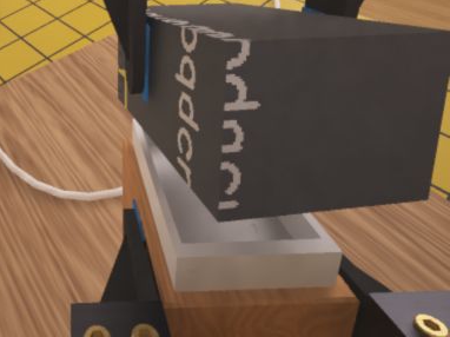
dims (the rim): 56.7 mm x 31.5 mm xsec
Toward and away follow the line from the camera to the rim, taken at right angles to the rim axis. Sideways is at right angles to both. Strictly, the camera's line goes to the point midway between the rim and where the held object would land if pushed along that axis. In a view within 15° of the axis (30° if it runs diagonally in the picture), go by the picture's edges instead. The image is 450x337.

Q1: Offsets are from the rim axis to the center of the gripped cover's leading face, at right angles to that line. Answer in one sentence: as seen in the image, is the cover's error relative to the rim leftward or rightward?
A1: Its error is rightward.

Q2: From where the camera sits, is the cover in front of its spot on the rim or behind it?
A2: in front

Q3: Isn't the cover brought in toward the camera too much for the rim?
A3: Yes

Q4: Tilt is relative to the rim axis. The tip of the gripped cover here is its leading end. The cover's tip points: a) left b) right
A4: b

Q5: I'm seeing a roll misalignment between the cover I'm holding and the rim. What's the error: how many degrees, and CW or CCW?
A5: 8° CCW

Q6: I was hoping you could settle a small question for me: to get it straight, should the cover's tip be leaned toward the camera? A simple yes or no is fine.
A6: No

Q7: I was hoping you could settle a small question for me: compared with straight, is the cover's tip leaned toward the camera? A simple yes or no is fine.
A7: Yes

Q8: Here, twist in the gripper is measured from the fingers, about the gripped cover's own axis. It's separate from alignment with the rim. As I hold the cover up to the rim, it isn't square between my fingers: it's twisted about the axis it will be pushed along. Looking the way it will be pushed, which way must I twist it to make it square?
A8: Clockwise

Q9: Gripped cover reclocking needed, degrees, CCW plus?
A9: -8°

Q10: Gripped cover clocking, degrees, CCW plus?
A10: +8°
